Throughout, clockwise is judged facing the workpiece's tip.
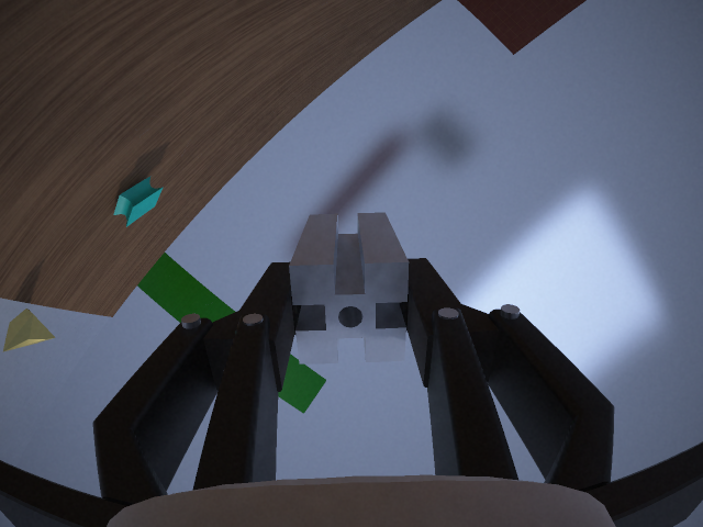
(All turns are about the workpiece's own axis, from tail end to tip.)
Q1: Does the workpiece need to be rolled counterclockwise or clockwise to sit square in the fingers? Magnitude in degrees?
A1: 0°
